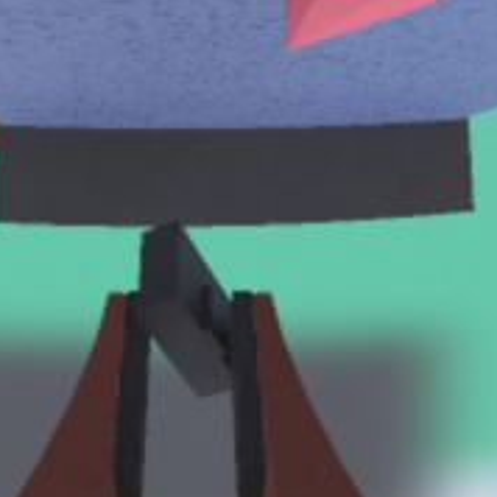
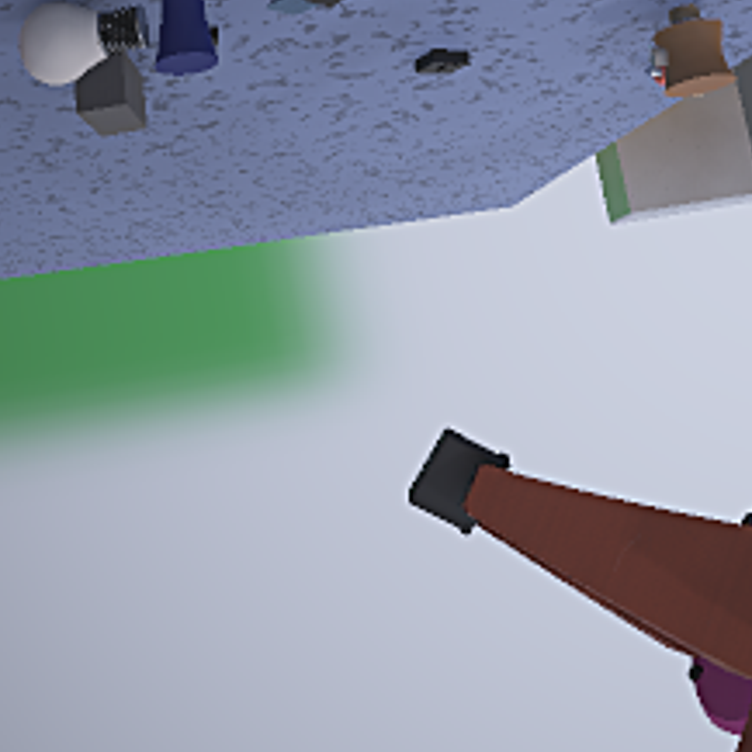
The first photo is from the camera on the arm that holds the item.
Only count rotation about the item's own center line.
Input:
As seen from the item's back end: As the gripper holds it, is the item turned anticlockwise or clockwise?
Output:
Anticlockwise
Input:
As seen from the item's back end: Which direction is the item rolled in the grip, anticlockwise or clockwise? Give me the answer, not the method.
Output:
Anticlockwise
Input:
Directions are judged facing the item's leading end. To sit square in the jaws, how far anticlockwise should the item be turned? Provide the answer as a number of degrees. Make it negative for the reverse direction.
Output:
24.3
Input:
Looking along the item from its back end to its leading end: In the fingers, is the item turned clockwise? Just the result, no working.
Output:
No
